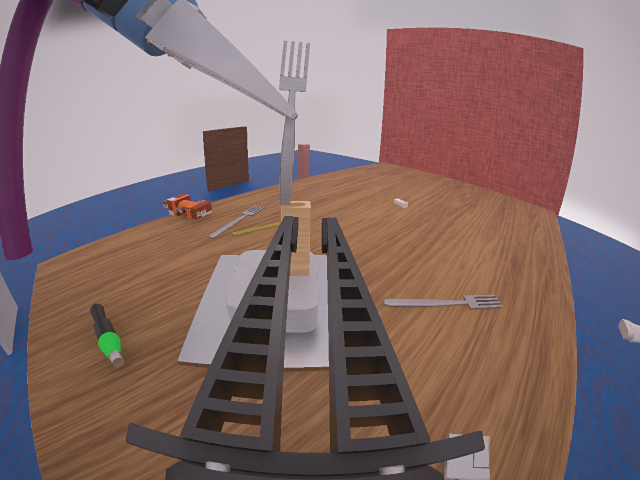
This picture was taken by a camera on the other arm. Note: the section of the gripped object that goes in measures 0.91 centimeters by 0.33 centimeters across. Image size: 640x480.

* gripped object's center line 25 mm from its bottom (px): [286, 169]
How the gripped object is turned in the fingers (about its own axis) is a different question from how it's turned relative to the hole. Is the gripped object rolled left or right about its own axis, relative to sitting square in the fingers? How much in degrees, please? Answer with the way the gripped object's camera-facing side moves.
Can't tell exactly from this view: probably between 2 deg left and 34 deg right. A closer look or another angle would help.
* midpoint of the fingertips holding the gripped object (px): [295, 117]
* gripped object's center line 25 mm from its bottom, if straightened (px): [284, 170]
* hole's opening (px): [295, 204]
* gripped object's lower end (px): [284, 205]
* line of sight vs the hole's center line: 70 deg
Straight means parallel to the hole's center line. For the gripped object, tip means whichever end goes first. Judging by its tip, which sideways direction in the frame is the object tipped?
Left
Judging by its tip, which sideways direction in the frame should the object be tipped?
Right
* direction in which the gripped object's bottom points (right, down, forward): [-0.07, 0.95, 0.29]
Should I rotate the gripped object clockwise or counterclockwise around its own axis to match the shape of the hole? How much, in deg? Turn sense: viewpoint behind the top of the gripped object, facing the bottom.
Unclear from this view: probably between 16 deg clockwise and 20 deg counterclockwise. I'd look again from closer, or from another side.
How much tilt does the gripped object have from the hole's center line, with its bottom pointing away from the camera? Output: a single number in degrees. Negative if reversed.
-10
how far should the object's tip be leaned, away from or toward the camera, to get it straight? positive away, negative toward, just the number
+10°
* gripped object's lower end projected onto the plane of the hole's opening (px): [284, 205]
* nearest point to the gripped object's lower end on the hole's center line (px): [295, 203]
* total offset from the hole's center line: 8.1 mm
